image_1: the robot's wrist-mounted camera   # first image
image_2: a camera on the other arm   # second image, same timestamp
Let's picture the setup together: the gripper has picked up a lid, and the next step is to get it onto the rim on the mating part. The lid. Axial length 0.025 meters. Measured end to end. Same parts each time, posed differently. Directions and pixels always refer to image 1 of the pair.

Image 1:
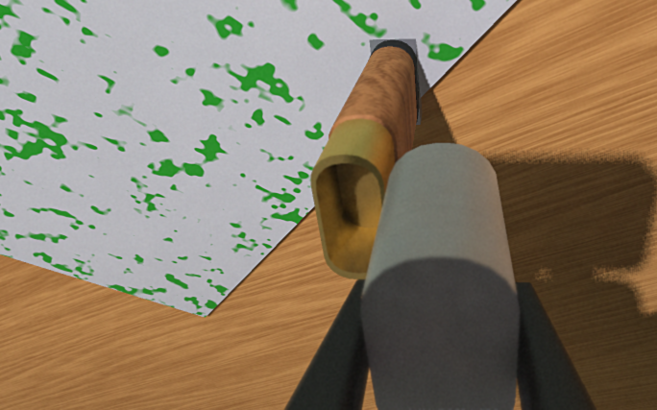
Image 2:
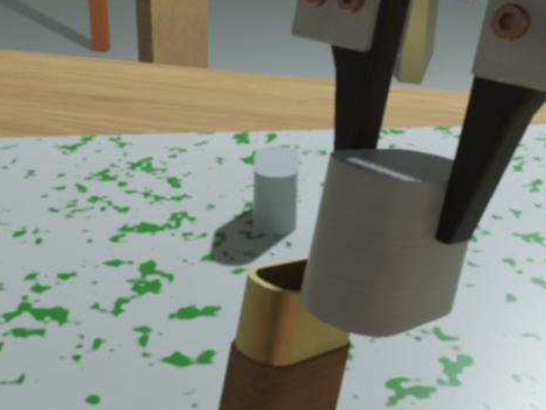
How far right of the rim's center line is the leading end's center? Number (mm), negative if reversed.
15.7
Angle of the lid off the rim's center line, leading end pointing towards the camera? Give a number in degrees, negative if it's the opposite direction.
0
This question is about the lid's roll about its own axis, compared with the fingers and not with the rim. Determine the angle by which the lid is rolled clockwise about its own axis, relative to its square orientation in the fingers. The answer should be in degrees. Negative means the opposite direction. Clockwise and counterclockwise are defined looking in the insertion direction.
-3
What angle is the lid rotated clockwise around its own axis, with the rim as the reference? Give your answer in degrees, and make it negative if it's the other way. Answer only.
-1
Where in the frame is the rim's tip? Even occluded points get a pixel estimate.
(352, 221)
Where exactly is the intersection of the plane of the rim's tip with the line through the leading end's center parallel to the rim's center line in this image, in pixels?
(445, 222)

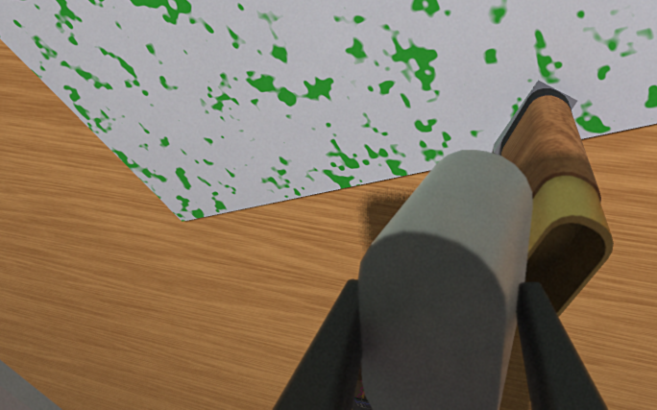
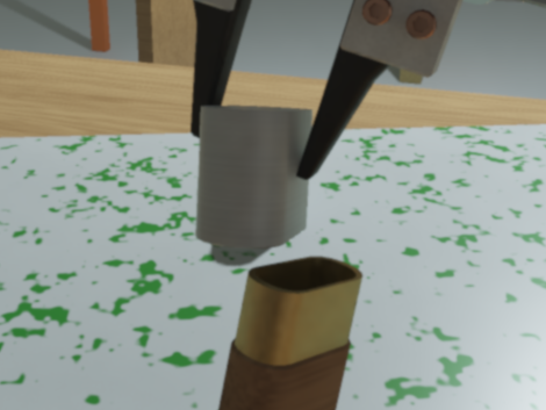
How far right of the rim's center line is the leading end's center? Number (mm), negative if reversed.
-13.2
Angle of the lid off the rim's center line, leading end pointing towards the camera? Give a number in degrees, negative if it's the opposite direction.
-5
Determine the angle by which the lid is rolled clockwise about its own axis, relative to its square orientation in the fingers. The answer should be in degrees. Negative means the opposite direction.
1
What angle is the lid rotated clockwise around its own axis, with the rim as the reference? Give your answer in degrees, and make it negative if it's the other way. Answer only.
-25
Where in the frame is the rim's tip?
(552, 274)
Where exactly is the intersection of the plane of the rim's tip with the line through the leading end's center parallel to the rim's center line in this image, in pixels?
(477, 229)

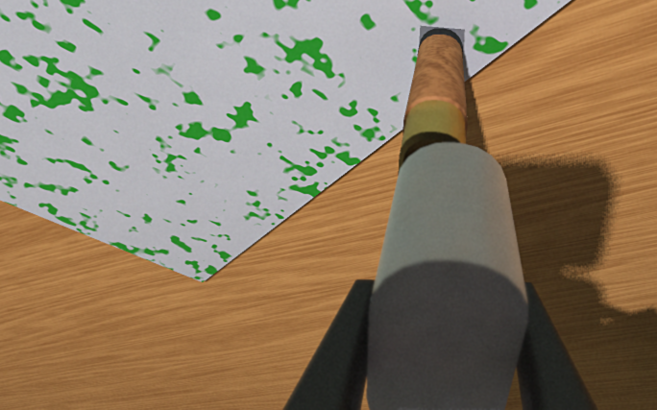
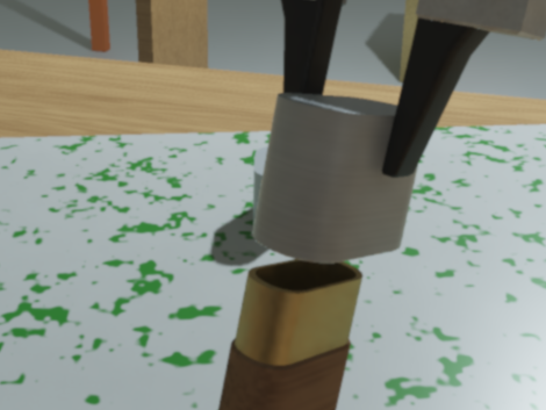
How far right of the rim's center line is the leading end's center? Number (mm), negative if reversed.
3.2
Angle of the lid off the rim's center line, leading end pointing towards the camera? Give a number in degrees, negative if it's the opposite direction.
0
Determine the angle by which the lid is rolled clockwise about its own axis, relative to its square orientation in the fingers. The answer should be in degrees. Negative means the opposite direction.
5
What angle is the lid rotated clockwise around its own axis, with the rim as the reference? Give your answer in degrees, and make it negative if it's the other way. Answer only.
1
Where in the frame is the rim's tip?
(430, 194)
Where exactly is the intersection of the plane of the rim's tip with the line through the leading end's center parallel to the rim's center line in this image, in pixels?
(447, 196)

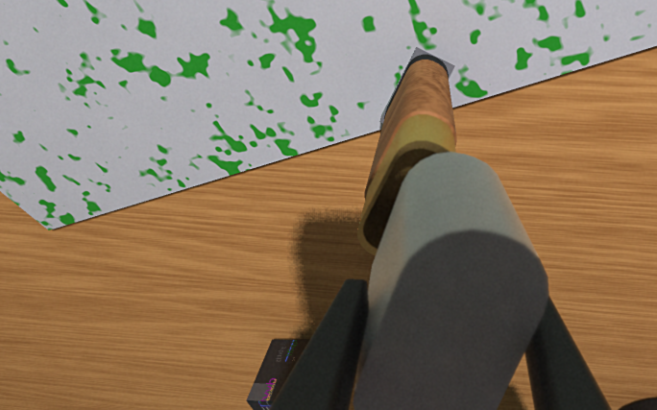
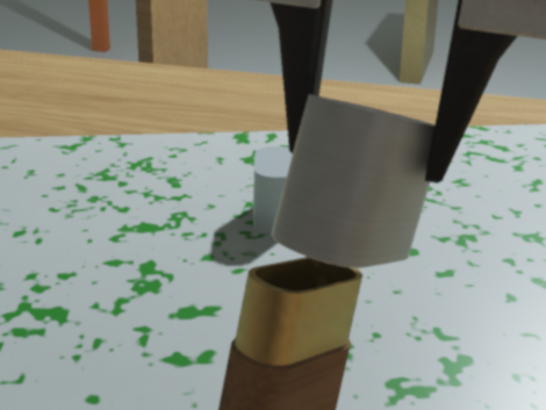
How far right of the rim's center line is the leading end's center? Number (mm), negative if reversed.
5.6
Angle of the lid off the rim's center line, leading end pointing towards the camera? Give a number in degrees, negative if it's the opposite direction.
-5
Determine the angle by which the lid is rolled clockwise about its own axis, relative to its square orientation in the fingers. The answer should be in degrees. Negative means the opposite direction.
19
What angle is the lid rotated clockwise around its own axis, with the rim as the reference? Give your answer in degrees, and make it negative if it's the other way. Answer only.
-7
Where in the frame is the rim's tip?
(406, 203)
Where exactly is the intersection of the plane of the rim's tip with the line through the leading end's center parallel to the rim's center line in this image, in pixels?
(435, 214)
